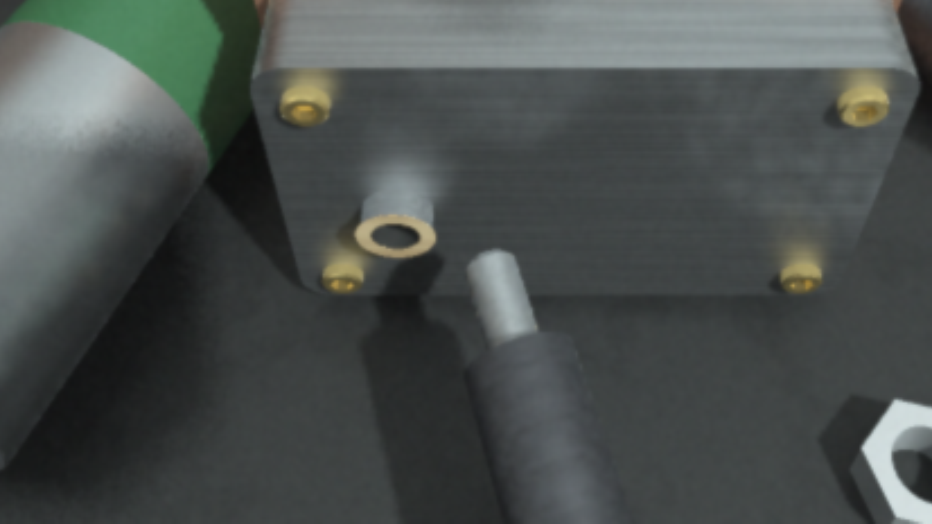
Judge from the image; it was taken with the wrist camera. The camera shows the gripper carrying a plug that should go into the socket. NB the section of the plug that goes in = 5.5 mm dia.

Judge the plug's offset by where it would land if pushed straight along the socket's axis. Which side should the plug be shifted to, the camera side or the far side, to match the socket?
The far side, 6 mm.
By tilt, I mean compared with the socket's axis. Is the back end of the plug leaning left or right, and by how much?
Right, 17.3°
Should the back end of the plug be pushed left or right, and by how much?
Left, 17.3°
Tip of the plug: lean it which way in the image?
Right
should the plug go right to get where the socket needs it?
no
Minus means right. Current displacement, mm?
-10 mm
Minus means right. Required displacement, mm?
10 mm
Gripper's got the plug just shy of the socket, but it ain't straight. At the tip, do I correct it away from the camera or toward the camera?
Away
